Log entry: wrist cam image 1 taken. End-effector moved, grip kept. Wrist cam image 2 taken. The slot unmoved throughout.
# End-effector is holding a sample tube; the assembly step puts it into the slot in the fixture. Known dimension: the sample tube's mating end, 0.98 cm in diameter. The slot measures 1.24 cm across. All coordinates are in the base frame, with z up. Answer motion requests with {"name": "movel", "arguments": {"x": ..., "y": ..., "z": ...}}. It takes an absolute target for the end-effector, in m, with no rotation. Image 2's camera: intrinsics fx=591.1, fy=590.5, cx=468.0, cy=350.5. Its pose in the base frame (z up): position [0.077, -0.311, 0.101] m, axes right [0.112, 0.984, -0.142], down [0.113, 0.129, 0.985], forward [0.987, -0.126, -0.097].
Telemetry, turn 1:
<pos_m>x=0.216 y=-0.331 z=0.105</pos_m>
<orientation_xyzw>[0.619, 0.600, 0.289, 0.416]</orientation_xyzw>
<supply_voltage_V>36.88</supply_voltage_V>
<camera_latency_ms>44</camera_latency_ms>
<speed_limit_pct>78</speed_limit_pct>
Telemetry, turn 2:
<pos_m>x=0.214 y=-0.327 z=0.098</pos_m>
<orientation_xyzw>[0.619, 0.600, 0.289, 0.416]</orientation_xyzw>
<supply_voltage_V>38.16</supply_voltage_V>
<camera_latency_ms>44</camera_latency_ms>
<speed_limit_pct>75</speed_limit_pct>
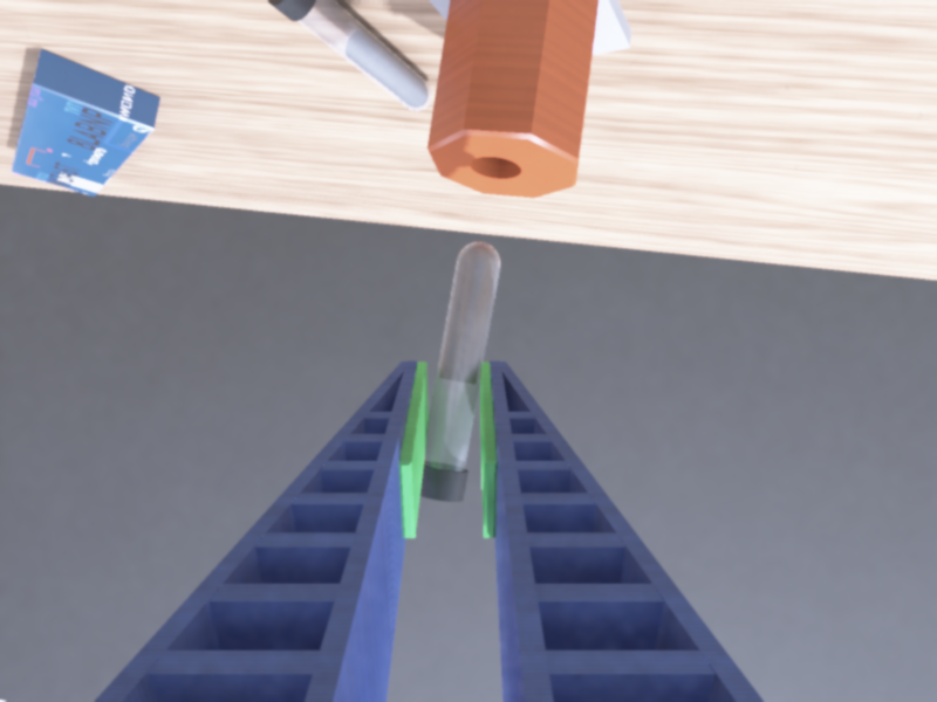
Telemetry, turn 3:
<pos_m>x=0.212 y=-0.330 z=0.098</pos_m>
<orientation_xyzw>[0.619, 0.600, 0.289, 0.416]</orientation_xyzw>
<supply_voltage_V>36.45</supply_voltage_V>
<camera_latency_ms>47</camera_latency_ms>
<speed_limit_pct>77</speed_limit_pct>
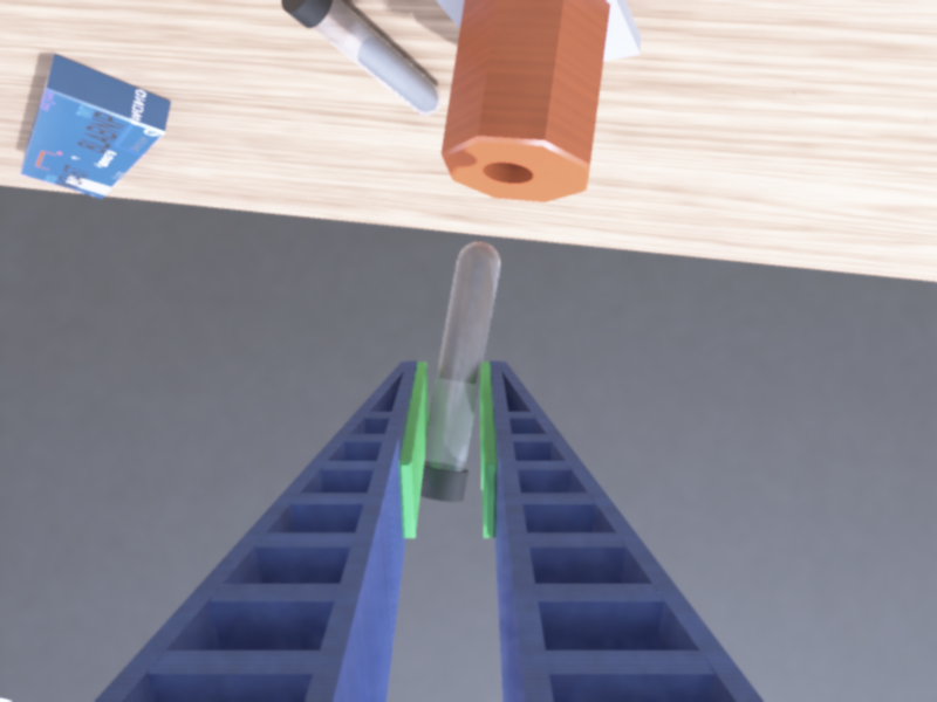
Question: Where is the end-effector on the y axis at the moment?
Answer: -0.330

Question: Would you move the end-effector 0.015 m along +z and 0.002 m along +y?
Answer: {"name": "movel", "arguments": {"x": 0.212, "y": -0.328, "z": 0.113}}

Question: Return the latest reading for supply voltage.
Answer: 36.45 V
